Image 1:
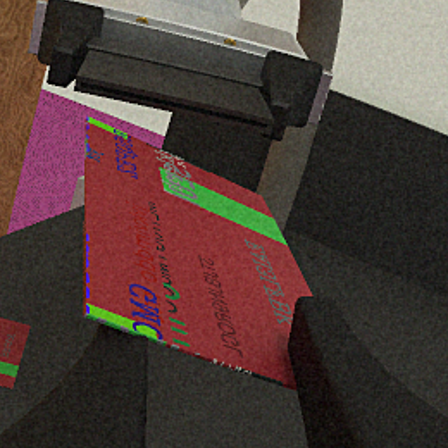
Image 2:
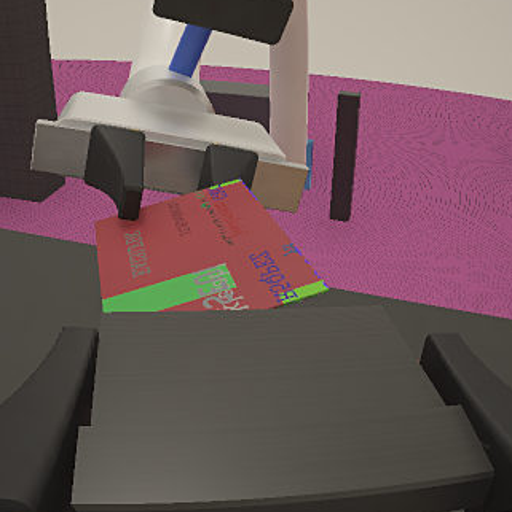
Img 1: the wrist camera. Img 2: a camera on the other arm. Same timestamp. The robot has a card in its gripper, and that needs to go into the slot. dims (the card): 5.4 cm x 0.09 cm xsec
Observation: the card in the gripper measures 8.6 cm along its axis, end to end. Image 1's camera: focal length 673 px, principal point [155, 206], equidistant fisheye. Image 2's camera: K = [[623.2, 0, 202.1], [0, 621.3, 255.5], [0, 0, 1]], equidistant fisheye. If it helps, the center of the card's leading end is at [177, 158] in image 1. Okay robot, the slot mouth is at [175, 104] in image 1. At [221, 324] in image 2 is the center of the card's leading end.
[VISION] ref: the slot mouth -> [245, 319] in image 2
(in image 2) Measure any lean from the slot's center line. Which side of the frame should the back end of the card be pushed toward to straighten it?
Right

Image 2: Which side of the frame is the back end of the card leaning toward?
Left

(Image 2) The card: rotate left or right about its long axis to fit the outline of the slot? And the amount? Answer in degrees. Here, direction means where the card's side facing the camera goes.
Right, 15 degrees

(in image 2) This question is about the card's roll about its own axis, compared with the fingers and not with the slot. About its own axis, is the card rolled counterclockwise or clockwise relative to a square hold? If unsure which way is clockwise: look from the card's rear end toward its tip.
Clockwise

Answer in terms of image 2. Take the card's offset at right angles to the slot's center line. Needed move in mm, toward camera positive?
9 mm

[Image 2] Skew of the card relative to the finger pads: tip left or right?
Right

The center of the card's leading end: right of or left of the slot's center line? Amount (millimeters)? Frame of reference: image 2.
Left, 5 mm

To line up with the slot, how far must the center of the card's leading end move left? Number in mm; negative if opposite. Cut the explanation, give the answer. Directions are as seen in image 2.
-5
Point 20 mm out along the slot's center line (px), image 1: [176, 126]
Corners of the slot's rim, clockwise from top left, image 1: [84, 82], [264, 123], [263, 127], [83, 87]
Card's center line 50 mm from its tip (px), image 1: [206, 254]
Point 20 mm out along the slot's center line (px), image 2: [232, 274]
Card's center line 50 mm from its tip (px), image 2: [184, 240]
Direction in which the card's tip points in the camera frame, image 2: [0.19, 0.41, -0.89]
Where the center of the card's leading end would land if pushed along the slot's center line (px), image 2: [228, 361]
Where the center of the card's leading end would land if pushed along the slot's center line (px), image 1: [176, 140]

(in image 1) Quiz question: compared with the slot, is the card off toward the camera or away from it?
Away from it

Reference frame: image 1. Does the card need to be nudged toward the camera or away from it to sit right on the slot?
Toward it
